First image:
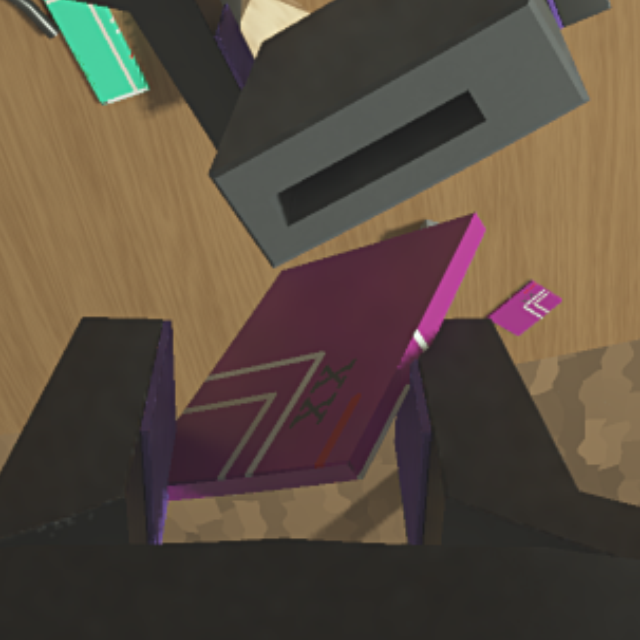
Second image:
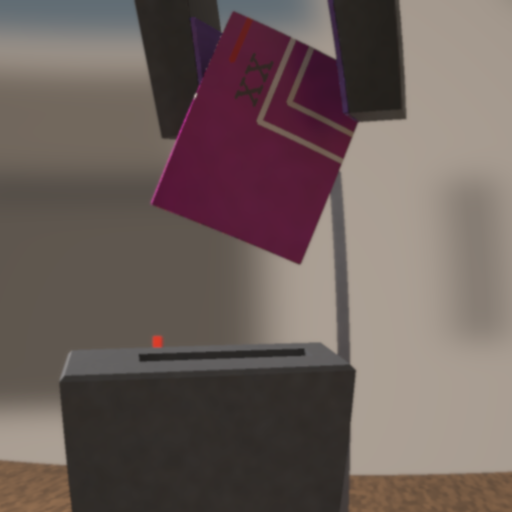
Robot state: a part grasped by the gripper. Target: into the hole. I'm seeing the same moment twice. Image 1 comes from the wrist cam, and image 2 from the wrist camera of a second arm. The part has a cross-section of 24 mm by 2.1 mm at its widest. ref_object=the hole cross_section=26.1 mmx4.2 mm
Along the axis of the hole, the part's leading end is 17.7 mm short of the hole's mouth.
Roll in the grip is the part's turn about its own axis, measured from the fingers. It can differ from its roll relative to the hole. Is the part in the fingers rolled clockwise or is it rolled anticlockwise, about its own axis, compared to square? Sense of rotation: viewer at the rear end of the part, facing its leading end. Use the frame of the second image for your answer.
Anticlockwise
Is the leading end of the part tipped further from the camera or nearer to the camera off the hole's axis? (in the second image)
Nearer
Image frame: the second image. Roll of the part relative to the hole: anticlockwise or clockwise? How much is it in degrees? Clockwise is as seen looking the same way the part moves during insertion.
0°
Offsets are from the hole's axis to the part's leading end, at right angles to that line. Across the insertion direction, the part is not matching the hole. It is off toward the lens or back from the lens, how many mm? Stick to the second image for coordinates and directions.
Back from the lens, 2.2 mm.
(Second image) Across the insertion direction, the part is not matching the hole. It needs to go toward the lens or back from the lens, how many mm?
Toward the lens, 2.2 mm.
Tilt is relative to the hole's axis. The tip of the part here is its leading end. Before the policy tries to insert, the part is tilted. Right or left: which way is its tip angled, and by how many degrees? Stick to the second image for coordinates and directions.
Left, 21 degrees
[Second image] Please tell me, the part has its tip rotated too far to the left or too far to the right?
Too far to the left.
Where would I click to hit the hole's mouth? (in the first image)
(375, 160)
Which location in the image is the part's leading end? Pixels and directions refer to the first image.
(378, 250)
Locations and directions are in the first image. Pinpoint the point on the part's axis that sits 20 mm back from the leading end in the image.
(297, 387)
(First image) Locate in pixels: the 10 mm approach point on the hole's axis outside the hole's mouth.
(372, 198)
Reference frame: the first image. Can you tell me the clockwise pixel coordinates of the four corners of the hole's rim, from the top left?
(267, 198), (468, 89), (486, 120), (287, 227)
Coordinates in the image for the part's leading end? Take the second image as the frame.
(227, 234)
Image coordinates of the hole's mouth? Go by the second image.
(226, 354)
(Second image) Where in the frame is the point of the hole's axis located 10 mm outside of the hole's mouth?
(227, 288)
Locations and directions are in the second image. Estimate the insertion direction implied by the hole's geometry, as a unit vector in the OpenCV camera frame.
[0.00, 0.96, 0.29]
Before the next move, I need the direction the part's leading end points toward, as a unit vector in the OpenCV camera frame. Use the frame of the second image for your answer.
[-0.37, 0.90, 0.22]
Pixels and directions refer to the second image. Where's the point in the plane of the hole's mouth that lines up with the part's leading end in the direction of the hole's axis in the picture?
(225, 350)
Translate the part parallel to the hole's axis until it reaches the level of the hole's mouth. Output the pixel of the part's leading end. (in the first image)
(383, 177)
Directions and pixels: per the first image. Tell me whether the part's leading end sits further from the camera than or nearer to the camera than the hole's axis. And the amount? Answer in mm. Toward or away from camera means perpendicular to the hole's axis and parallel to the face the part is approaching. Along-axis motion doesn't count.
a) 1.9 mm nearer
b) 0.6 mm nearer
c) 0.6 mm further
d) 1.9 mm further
d
